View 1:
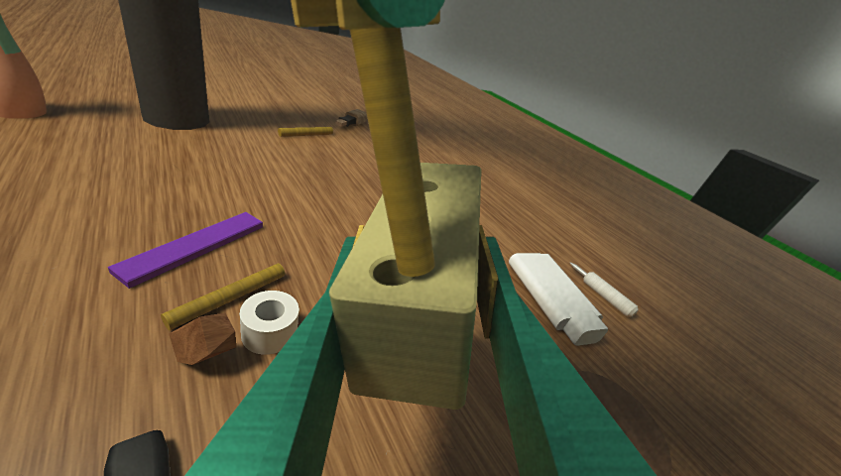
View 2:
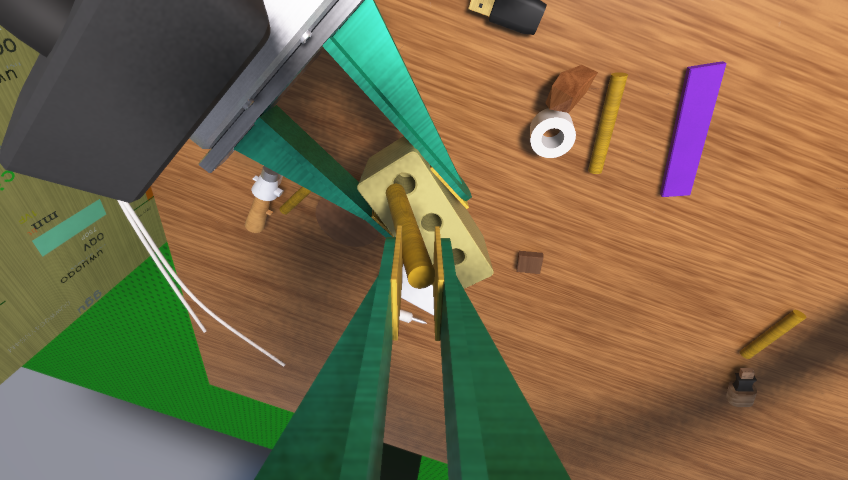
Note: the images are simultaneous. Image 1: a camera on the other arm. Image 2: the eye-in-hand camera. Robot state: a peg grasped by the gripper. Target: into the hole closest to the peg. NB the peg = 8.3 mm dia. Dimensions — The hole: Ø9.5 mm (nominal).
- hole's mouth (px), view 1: (393, 269)
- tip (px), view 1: (416, 266)
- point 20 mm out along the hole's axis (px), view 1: (388, 187)
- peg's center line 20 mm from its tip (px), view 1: (401, 179)
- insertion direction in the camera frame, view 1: [0.01, 0.83, 0.55]
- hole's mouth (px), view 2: (404, 184)
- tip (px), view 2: (395, 192)
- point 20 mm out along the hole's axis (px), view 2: (402, 205)
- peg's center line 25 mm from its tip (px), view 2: (404, 220)
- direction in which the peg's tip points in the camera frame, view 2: [-0.20, -0.52, 0.83]
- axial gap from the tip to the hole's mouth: 1.0 mm
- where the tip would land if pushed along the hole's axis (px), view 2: (395, 191)
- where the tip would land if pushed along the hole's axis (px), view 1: (416, 269)

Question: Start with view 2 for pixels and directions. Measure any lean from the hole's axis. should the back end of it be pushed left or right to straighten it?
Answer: left

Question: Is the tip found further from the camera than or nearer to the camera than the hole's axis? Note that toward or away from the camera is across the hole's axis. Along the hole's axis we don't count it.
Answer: further

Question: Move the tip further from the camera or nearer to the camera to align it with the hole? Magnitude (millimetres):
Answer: 3.8 mm nearer
